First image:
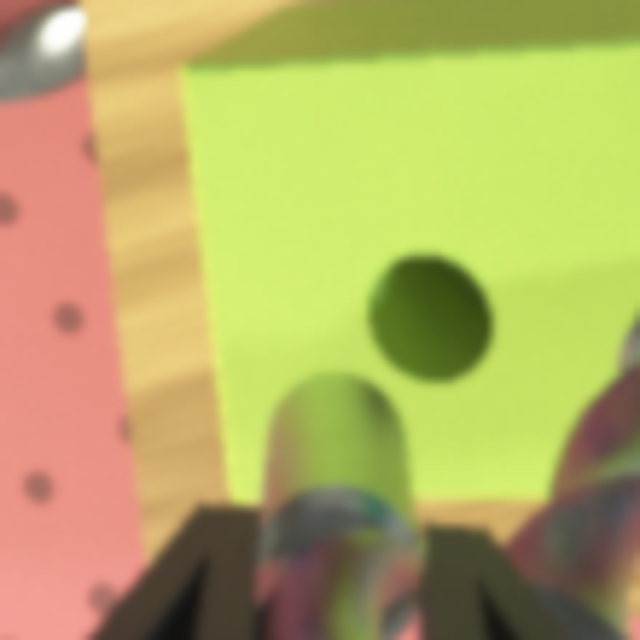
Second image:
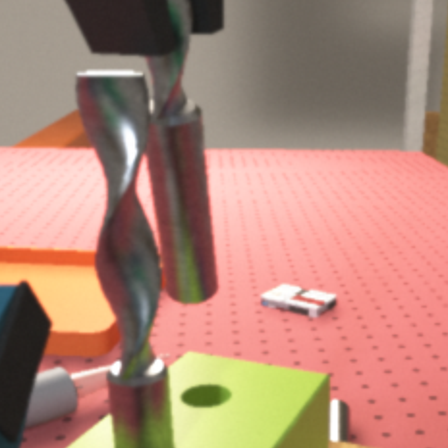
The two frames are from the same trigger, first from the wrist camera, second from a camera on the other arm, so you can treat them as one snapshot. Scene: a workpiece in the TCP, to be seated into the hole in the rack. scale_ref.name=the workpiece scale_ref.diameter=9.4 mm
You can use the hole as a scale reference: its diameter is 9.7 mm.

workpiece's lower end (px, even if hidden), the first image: (336, 441)
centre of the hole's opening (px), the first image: (429, 318)
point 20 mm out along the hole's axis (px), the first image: (358, 402)
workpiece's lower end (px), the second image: (193, 292)
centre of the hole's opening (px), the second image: (206, 395)
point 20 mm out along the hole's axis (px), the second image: (201, 297)
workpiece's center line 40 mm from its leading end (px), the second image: (165, 76)
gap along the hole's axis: 0.020 m
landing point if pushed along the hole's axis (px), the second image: (198, 389)
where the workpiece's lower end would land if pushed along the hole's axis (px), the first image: (410, 353)
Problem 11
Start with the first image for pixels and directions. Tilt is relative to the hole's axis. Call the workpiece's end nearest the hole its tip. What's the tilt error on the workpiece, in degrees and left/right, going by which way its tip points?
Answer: 16° left
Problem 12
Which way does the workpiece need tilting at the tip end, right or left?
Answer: Right
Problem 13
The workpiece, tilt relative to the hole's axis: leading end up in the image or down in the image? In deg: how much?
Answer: down, 7°
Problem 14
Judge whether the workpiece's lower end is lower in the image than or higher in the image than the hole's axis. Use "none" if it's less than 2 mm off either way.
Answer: lower
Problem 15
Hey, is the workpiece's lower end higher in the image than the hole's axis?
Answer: no
